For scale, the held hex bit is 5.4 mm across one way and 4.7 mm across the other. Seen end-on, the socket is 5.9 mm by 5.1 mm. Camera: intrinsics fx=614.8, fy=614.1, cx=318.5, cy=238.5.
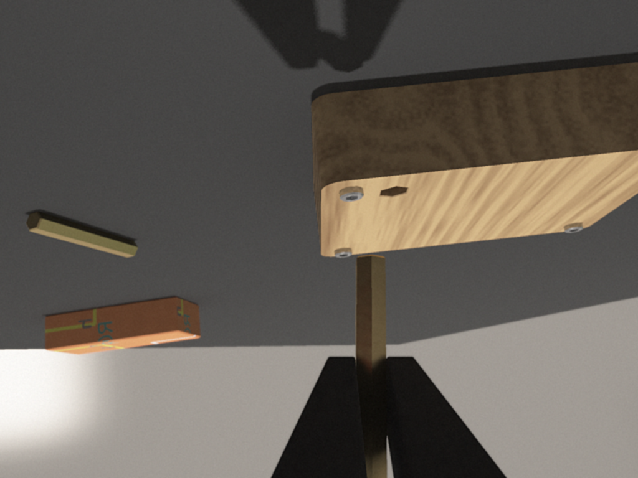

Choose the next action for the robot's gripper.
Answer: Tilt the held hex bit's tail end 7° to the right, pivoting on its tip. Move the held hex bit 5.8 mm to the right and 11.7 mm away from the viewer. Then guide it straight in.
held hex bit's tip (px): [370, 257]
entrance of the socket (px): [394, 192]
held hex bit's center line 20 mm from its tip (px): [370, 381]
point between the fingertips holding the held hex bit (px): [369, 382]
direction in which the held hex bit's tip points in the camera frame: [0.02, -0.96, 0.27]
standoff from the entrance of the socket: 14.8 mm
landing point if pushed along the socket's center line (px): [358, 174]
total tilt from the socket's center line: 8°
